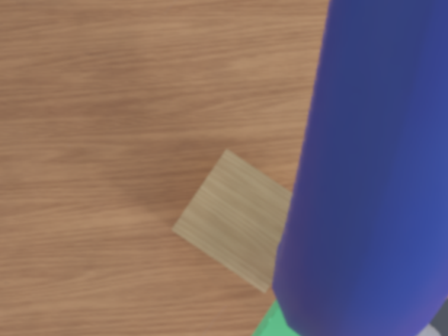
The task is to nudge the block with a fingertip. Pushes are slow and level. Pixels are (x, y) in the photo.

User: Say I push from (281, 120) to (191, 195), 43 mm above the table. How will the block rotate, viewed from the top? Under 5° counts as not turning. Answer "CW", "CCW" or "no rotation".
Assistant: CCW
